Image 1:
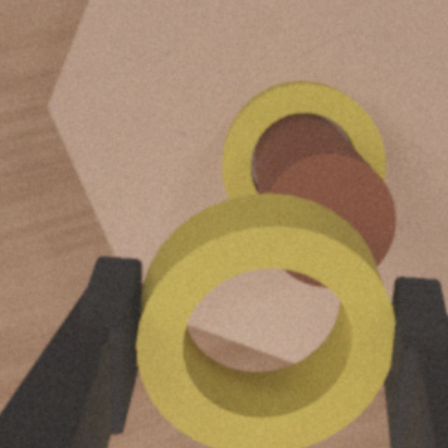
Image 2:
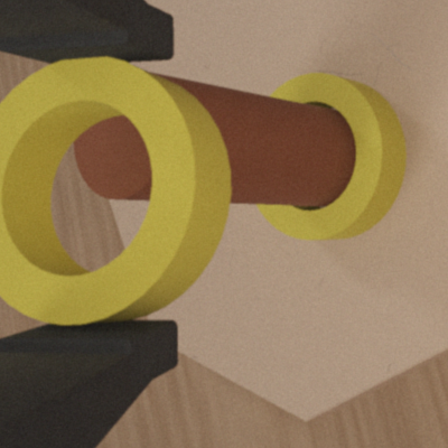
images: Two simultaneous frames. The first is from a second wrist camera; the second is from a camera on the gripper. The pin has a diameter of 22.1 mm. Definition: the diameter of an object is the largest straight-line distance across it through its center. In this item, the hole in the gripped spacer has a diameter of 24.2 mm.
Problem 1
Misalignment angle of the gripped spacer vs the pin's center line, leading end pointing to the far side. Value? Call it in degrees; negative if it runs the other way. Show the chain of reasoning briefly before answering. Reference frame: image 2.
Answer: Leading end at [119, 194]
10 mm back along its center line: [77, 187]
If it were straight, that would be at [63, 192]
The difference has a component of 11.5 px to the near side
At about 4.8 px/mm, that's 11.5 / 4.8 = 2.4 mm
Its tail end leans asin(2.4 / 10) = 14° that way, so its leading end points to the far side
Answer: 14
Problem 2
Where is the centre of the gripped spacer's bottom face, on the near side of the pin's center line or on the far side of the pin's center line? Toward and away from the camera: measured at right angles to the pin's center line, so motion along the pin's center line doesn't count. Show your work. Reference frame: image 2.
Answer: Image 2: leading end at [119, 194], pin at [117, 133]
Image 1: leading end at [262, 303], pin at [329, 220]
Let g be the gap along the axis, d the offset away from image 2's camera, and s the offset downward in image 2
s ≈ 9.6 mm
In image 2 it looks -1.4 mm out along the axis: 0.75 g + 0.66 d - 0.03 s = -1.4
In image 1 it looks 6.8 mm out along the axis: 0.24 g - 0.8 d - 0.54 s = 6.8
Solving: g = 9.3 mm, d = -12.2 mm
Answer: near side
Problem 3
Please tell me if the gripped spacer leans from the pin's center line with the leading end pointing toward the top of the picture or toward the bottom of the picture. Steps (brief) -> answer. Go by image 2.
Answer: Leading end at [119, 194]
10 mm back along its center line: [77, 187]
If it were straight, that would be at [63, 192]
The difference has a component of 6.5 px toward the top of the picture
At about 7.28 px/mm, that's 6.5 / 7.28 = 0.9 mm
Its tail end leans asin(0.9 / 10) = 5° that way, so its leading end points toward the bottom of the picture
Answer: down
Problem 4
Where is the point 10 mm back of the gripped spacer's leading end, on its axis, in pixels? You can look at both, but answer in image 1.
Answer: [267, 342]
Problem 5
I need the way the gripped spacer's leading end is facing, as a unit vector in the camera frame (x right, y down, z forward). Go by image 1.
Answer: [-0.10, -0.25, 0.96]
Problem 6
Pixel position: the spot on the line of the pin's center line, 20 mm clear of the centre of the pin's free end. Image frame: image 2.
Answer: [11, 120]
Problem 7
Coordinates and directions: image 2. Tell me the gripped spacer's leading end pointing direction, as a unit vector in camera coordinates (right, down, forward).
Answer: [0.30, 0.17, 0.94]
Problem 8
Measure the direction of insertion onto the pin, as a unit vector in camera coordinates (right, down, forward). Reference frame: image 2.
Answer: [0.53, 0.09, 0.84]
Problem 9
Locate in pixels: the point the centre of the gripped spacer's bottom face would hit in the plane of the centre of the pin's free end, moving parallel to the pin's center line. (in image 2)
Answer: [164, 196]
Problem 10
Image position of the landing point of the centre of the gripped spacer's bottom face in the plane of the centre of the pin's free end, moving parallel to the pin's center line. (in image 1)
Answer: [260, 285]
